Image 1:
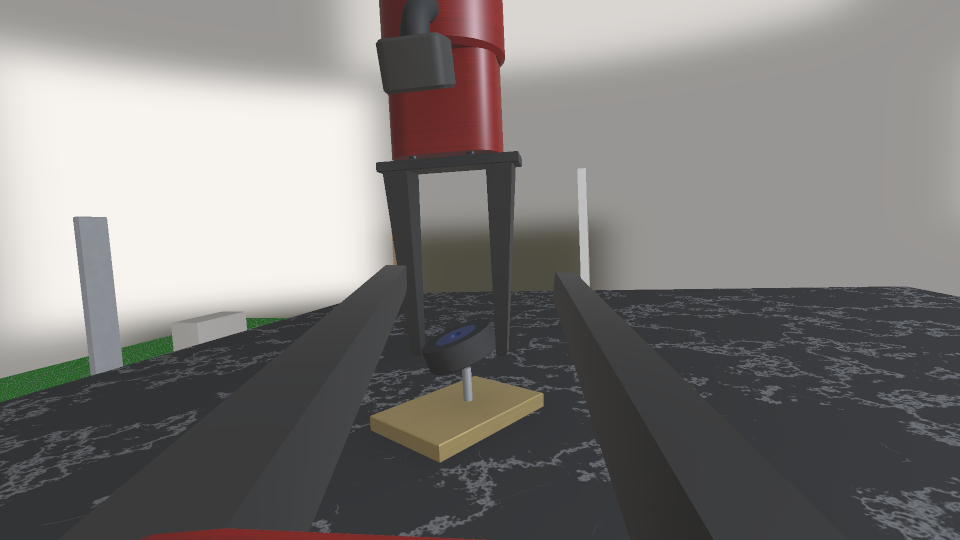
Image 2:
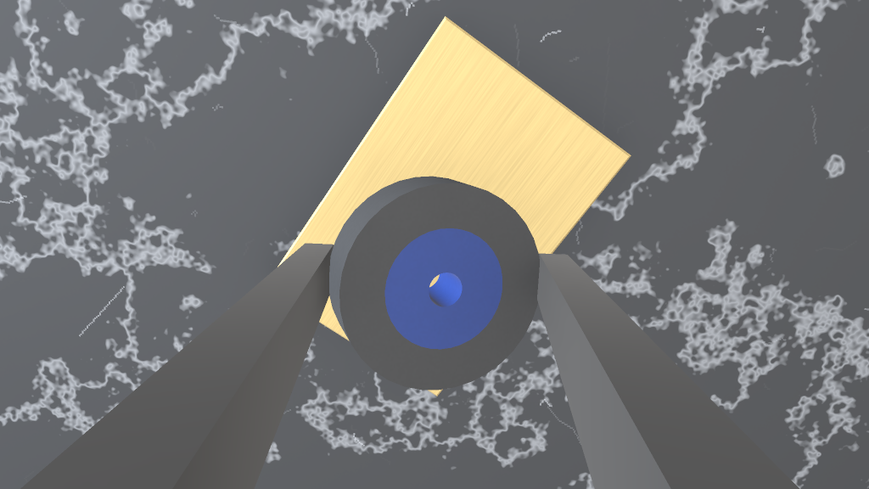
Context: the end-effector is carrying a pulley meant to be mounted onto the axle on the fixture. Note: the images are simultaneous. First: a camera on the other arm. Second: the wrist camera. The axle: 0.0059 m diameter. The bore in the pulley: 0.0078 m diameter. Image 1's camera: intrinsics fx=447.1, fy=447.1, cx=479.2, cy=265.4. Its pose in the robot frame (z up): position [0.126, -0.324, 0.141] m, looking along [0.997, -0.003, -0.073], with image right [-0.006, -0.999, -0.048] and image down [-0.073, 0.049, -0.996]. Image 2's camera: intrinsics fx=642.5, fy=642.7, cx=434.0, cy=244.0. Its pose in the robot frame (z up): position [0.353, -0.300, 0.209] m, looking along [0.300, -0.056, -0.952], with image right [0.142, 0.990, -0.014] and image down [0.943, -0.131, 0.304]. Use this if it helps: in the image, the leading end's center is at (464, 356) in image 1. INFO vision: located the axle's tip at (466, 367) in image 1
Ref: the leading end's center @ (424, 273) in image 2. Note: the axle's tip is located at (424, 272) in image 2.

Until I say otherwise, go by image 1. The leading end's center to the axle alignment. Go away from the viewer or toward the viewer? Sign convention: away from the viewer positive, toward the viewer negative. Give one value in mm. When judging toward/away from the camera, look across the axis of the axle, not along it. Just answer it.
2.6
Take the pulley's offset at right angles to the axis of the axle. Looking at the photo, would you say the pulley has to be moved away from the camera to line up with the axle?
Yes
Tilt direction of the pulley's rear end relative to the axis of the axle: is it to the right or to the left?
left
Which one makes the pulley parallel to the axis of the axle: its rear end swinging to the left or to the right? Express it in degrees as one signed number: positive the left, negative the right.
-20
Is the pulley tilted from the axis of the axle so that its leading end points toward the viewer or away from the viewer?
away
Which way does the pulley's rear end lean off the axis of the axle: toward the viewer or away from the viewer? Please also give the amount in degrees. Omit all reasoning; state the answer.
2° toward
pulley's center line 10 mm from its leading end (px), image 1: (458, 342)
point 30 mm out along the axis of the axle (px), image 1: (464, 321)
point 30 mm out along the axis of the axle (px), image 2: (421, 321)
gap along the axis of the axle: 8.0 mm
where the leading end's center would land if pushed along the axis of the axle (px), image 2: (425, 262)
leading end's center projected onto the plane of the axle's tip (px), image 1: (465, 368)
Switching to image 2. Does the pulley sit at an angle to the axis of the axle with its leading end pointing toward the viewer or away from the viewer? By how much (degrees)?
7° away
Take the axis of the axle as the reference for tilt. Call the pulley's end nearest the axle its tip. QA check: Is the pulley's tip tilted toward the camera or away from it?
The tip is tilted 7° away from the camera.
